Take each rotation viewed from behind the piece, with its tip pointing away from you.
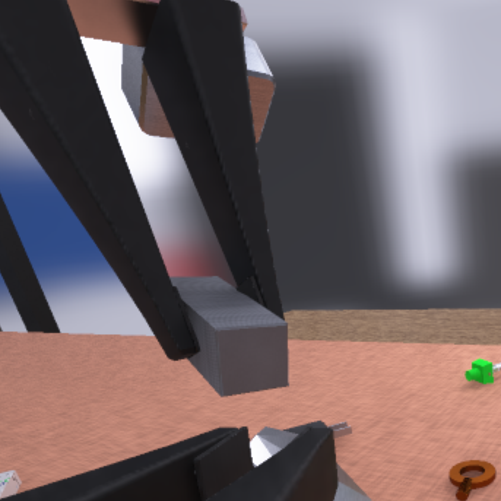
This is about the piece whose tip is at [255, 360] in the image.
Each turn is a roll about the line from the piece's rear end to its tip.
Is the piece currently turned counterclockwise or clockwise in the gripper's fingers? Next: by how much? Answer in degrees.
5 deg counterclockwise
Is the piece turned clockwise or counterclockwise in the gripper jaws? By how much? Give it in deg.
5 deg counterclockwise
